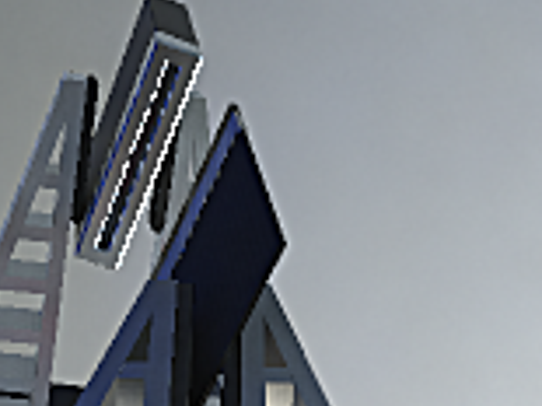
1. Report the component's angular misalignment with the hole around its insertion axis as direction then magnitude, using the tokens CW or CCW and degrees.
CW 2
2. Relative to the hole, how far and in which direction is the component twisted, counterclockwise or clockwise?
It's twisted 2° clockwise.
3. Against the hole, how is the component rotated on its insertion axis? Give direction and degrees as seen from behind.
Clockwise 2°
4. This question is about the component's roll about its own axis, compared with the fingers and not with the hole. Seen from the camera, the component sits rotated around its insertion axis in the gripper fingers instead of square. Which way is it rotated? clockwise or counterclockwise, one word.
clockwise
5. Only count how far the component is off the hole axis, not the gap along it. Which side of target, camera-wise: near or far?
Far.
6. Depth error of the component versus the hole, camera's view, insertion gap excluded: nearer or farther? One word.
farther
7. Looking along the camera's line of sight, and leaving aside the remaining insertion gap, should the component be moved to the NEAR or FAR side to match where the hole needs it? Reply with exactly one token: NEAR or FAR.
NEAR
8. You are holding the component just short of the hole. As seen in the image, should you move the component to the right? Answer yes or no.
No
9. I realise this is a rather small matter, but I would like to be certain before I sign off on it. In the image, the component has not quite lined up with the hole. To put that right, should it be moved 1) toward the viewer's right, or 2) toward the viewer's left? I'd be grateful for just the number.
2
